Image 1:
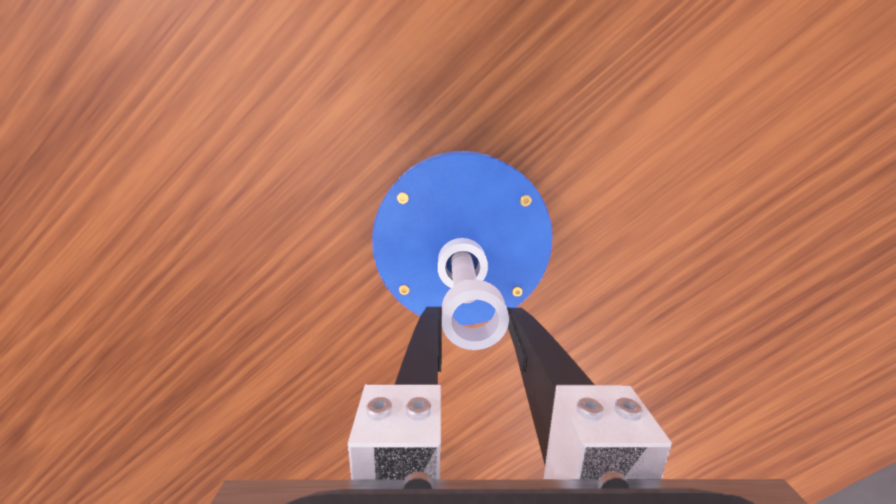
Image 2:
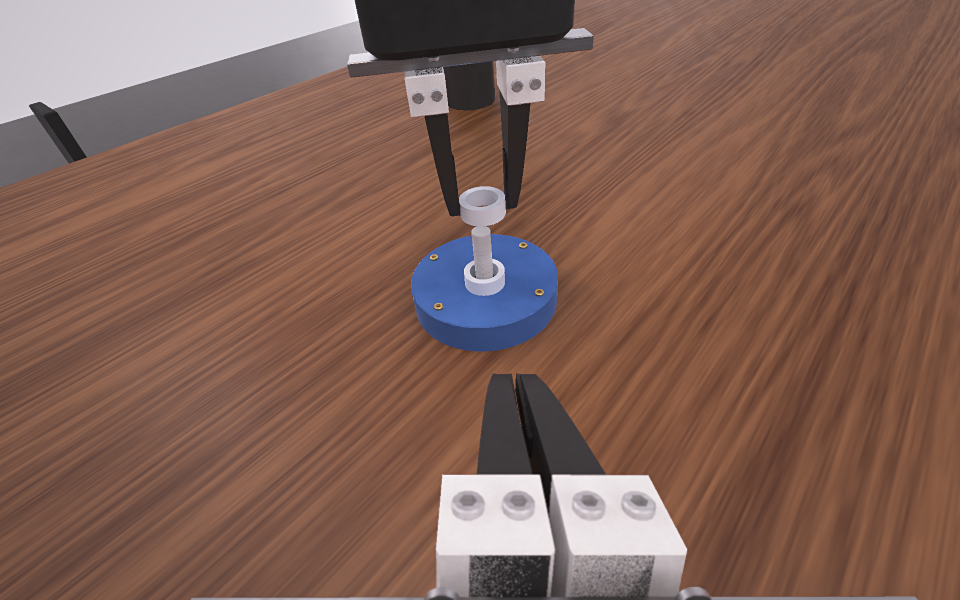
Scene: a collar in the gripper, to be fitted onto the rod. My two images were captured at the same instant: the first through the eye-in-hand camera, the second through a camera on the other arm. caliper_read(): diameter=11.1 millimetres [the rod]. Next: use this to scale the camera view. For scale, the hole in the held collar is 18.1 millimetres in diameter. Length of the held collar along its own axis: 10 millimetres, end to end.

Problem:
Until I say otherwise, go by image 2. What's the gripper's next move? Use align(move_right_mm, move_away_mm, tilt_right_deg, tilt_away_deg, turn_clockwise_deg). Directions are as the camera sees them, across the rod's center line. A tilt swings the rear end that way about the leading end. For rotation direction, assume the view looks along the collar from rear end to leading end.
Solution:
align(-2.1, 1.5, 1, 1, 0)
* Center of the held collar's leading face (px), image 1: (473, 308)
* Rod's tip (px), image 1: (466, 291)
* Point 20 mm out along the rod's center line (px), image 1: (469, 313)
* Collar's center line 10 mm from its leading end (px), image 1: (475, 320)
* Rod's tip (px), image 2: (480, 231)
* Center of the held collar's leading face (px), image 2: (483, 214)
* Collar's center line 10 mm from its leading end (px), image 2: (481, 198)
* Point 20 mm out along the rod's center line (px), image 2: (478, 200)
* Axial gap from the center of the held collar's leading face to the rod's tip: 12.1 mm
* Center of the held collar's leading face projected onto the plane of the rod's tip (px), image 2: (484, 232)
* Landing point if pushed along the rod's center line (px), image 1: (470, 295)
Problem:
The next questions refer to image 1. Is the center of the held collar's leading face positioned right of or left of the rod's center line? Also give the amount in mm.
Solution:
Right, 1.7 mm
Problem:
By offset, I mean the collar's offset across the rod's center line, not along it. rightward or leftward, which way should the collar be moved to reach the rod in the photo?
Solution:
leftward
